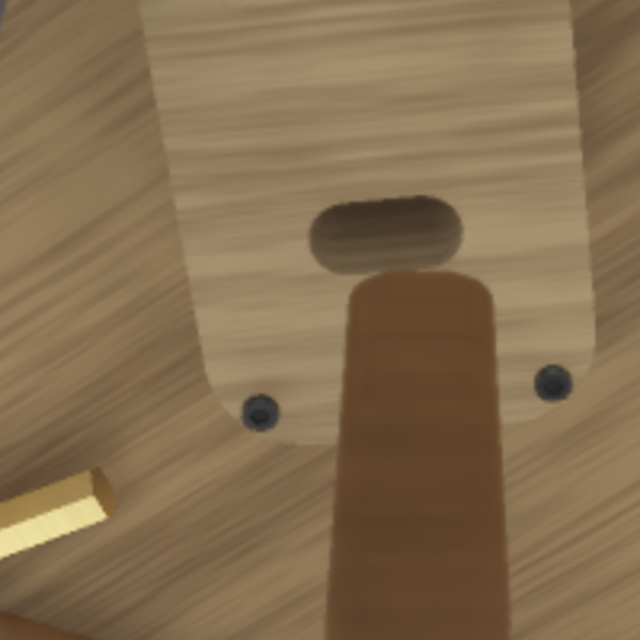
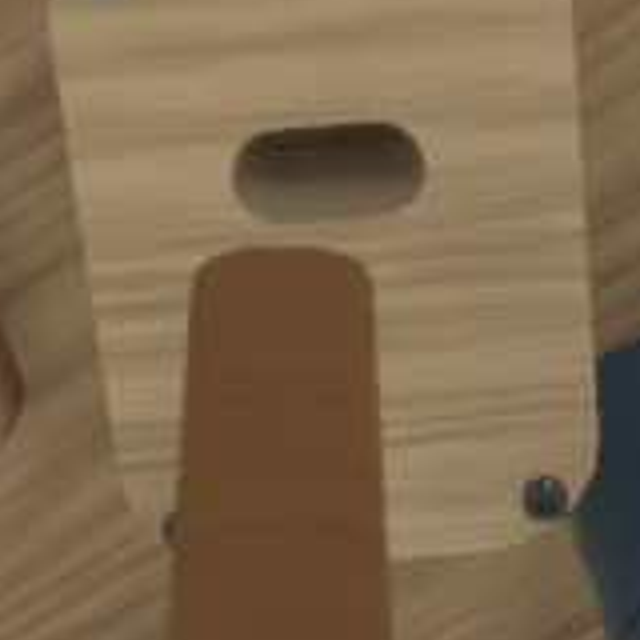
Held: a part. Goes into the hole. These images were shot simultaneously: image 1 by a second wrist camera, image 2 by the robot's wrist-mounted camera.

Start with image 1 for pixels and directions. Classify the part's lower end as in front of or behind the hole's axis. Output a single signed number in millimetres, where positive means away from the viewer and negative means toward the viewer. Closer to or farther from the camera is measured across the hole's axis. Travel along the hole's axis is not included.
-2
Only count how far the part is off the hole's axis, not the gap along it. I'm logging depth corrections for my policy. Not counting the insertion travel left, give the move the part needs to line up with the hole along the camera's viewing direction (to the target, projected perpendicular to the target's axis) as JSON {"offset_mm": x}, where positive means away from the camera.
{"offset_mm": 2}
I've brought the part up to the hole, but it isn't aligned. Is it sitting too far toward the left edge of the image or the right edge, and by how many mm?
The right edge, 4 mm
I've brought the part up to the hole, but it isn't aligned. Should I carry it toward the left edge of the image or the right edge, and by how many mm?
The left edge, 4 mm
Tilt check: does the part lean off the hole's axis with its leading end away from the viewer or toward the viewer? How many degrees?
Away, 1°
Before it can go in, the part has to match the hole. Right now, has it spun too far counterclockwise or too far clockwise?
clockwise
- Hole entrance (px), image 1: (385, 236)
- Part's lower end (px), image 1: (421, 287)
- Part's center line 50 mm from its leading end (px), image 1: (418, 561)
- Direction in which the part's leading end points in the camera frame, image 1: [-0.06, -0.47, 0.88]
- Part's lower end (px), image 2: (282, 267)
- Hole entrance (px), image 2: (328, 172)
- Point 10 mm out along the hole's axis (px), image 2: (328, 221)
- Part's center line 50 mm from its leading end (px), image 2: (279, 607)
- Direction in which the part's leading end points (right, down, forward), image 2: [-0.06, -0.47, 0.88]
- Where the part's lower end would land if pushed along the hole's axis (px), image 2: (285, 190)
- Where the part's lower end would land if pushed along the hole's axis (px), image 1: (419, 221)
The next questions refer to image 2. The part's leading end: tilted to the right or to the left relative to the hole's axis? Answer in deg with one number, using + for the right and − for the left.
-1
